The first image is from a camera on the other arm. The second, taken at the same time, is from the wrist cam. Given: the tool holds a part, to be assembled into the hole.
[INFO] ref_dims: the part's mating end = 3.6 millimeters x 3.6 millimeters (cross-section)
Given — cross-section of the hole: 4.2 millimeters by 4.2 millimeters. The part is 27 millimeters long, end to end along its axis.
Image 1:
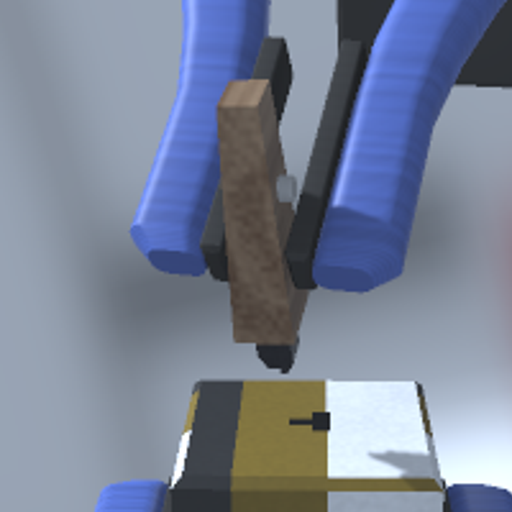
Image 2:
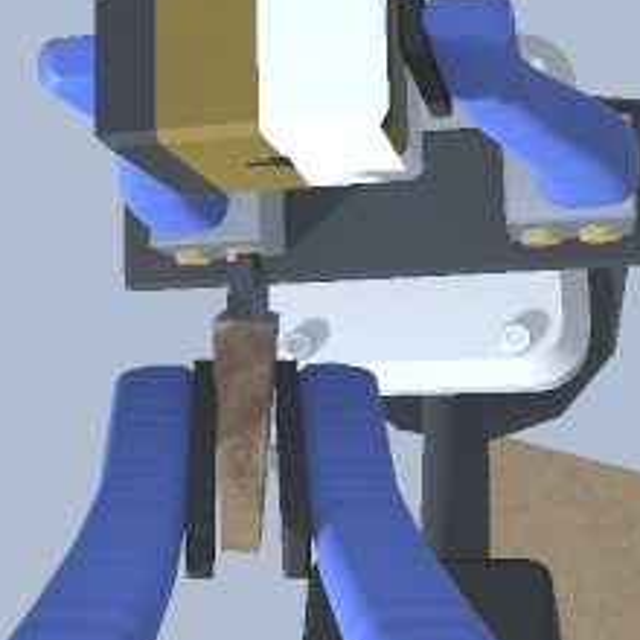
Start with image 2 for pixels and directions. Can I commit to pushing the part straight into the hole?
No. Tilt the part's tail end 2.2° right and 13.6° to the near side, pivoting on its tip. Twist it 9.3° counterclockwise, as seen from its tail end. Shift the part 2.1 mm right and 4.0 mm to the near side. Then push it straight in.
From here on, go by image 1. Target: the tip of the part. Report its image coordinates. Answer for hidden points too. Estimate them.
(279, 367)
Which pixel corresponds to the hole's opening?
(309, 421)
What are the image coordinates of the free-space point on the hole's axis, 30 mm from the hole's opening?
(312, 121)
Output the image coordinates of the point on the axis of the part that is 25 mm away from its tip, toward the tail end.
(246, 121)
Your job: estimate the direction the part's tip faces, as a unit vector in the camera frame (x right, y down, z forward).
[0.10, 0.77, 0.63]
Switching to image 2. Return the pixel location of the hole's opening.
(269, 163)
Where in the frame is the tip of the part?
(248, 253)
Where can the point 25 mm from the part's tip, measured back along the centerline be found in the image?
(242, 518)
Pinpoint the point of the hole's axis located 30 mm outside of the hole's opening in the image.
(275, 501)
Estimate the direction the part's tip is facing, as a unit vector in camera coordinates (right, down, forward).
[0.02, -1.00, -0.08]
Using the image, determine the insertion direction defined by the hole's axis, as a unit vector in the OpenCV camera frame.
[-0.01, -0.99, 0.16]
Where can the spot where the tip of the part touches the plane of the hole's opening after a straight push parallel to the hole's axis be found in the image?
(247, 173)
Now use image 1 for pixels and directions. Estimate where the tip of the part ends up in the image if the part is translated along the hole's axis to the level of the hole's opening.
(279, 437)
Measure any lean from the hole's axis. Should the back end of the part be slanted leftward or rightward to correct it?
It should be slanted rightward.
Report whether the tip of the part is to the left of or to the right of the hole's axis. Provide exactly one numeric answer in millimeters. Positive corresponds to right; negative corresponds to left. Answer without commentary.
-3.0
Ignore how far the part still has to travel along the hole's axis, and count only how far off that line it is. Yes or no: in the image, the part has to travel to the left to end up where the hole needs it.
No
